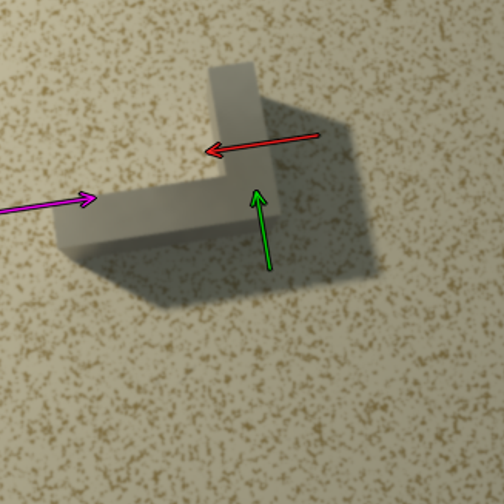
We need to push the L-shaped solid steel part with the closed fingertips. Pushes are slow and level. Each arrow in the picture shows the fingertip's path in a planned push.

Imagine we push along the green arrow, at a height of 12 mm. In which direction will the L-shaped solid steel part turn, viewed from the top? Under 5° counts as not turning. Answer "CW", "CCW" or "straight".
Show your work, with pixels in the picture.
The push goes from (269, 269) to (256, 192).
In the picture, it goes mostly up.
The center of mass is at (191, 186).
The push's line passes right of the center of mass.
Pushing up, right of the center of mass, turns it counterclockwise.
Answer: CCW
